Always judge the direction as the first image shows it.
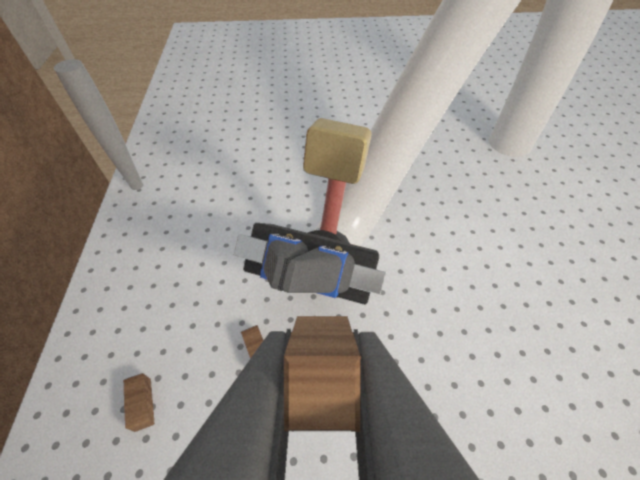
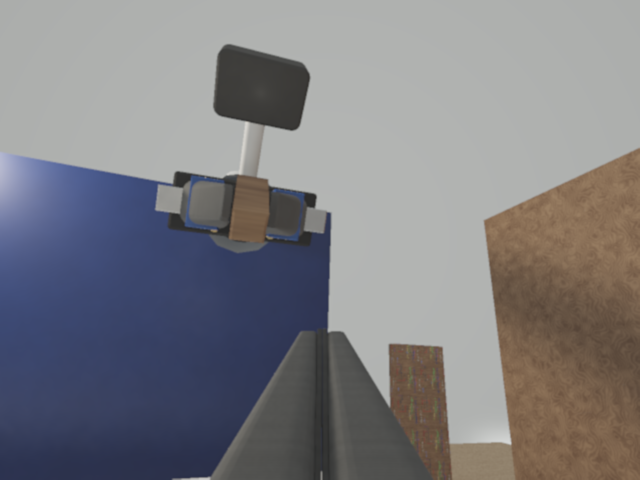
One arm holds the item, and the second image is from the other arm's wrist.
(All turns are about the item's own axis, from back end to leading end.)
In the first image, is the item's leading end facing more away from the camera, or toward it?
Away
